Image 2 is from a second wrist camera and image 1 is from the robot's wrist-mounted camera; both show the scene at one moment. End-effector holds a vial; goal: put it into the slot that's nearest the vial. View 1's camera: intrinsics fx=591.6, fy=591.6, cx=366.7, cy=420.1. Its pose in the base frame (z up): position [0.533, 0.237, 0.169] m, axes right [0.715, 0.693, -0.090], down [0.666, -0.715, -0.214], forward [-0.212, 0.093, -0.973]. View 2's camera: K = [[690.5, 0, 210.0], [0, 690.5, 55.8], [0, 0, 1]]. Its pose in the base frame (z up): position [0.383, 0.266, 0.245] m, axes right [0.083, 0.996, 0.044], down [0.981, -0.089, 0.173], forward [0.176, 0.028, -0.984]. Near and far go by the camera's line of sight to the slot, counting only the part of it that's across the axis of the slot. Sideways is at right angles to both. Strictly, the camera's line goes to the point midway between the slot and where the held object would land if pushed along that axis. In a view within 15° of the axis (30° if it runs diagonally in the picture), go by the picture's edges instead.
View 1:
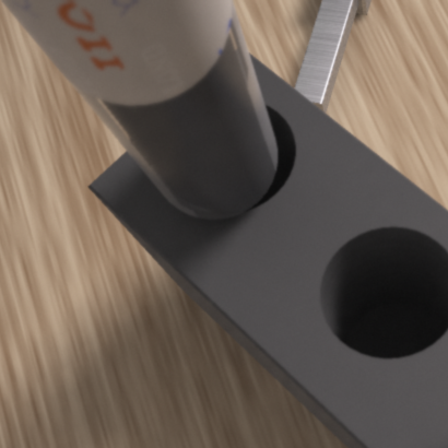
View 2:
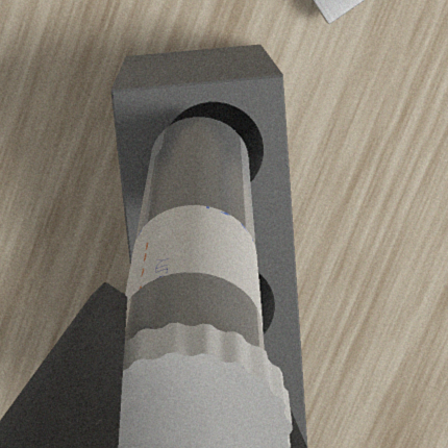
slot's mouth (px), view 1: (231, 155)
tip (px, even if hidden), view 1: (215, 159)
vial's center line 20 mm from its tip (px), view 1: (187, 106)
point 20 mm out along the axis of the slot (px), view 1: (198, 87)
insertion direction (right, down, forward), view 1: [0.09, 0.21, 0.97]
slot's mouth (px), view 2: (212, 151)
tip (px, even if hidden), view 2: (199, 159)
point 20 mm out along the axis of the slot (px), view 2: (216, 175)
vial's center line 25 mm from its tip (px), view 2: (197, 209)
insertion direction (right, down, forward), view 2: [-0.04, -0.17, 0.98]
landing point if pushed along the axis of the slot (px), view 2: (199, 155)
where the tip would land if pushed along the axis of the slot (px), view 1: (221, 169)
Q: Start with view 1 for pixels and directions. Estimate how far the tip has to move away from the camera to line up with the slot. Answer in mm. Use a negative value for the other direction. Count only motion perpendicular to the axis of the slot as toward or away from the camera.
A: 2
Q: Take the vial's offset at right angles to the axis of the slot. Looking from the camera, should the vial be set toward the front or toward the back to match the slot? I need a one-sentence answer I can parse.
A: It should be set toward the back.
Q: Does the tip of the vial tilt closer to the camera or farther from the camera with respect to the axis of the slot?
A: farther
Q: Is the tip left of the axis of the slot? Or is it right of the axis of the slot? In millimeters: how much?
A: 4 mm left
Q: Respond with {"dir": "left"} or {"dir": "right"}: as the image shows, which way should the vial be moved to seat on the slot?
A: {"dir": "right"}
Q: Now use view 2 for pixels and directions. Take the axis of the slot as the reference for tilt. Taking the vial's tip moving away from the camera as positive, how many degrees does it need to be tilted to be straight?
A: 11°
